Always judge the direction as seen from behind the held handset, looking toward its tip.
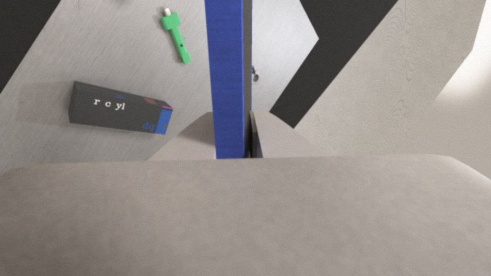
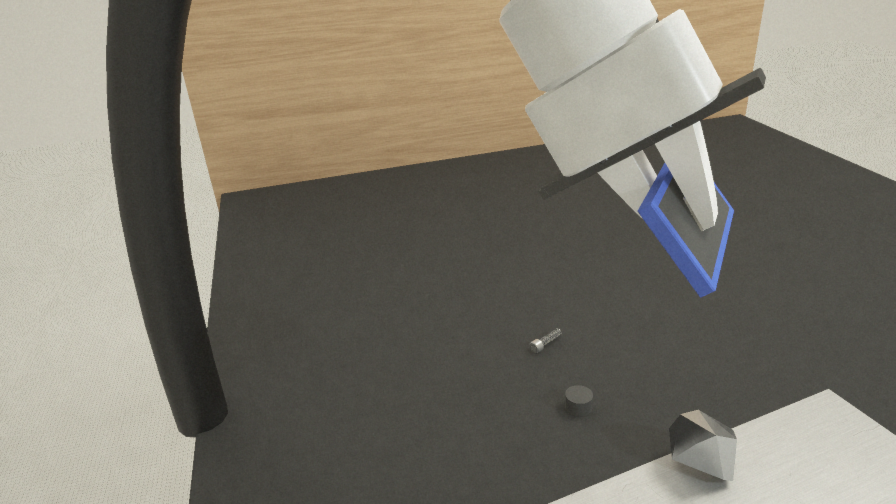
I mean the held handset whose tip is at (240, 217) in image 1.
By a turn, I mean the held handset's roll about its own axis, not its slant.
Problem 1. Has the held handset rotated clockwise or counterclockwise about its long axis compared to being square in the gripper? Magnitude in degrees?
clockwise, 6.4°
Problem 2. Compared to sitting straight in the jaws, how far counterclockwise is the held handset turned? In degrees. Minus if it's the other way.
-6.4
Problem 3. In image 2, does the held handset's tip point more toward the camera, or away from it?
toward
